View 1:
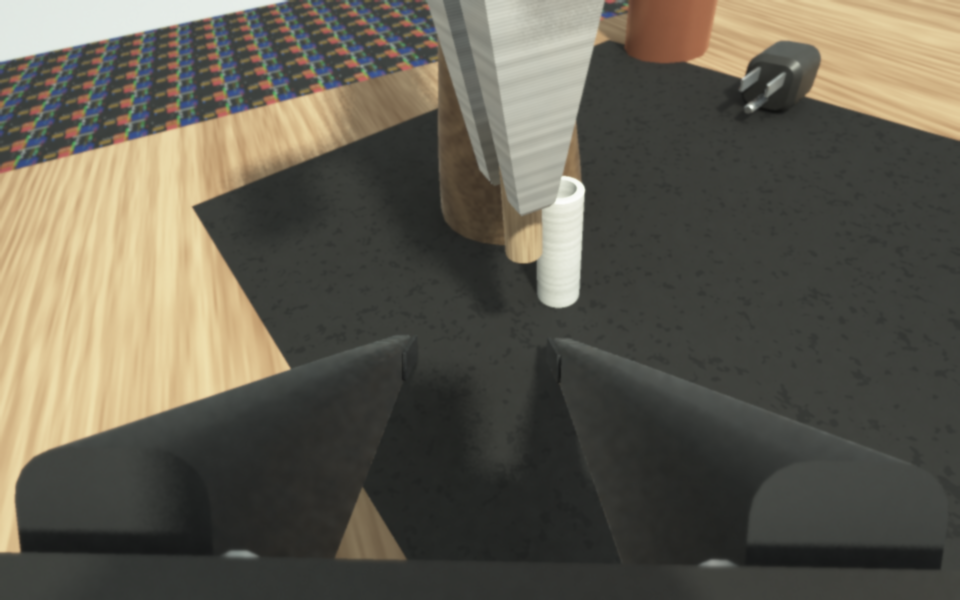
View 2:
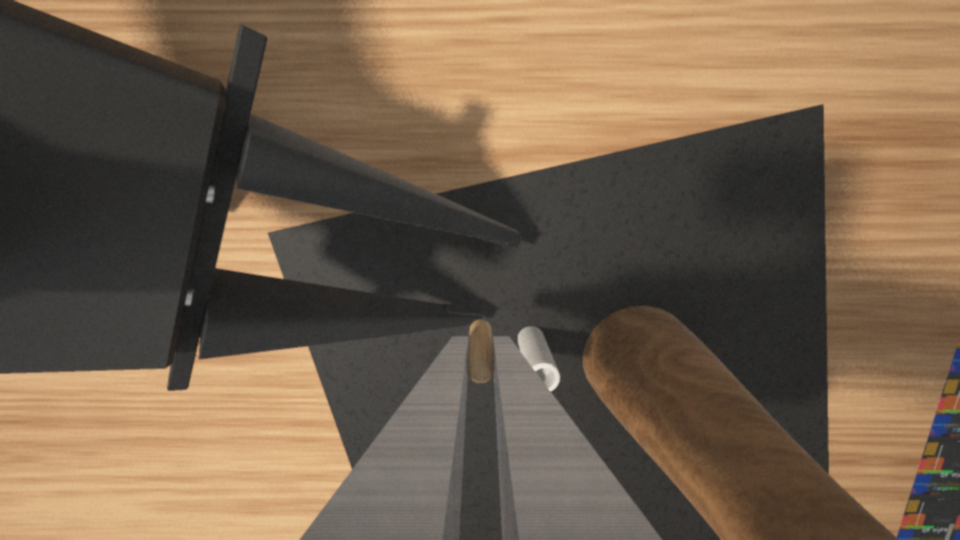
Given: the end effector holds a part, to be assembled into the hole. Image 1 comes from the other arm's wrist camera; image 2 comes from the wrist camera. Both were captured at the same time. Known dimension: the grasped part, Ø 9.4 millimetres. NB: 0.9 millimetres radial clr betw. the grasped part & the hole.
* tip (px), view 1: (524, 255)
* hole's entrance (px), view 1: (559, 188)
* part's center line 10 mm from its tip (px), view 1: (522, 223)
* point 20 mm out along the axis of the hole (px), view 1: (560, 129)
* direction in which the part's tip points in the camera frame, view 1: [0.09, 0.71, 0.69]
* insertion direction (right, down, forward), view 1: [0.09, 0.71, 0.69]
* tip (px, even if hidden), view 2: (480, 328)
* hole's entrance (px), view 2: (543, 378)
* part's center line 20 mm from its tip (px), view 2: (480, 348)
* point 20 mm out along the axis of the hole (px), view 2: (551, 403)
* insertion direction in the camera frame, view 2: [0.00, -0.22, 0.98]
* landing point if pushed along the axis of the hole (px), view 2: (480, 323)
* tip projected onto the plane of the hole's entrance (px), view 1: (525, 271)
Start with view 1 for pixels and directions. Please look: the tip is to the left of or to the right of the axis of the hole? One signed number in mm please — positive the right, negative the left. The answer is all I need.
-10
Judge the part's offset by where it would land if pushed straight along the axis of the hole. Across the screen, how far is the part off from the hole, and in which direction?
10 mm to the left
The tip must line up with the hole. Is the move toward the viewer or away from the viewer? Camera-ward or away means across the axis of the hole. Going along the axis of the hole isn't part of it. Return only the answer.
away
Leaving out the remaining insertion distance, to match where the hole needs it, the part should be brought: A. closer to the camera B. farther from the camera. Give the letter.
B
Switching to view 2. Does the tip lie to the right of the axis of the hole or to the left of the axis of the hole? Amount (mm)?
24 mm left
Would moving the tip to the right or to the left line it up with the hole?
right
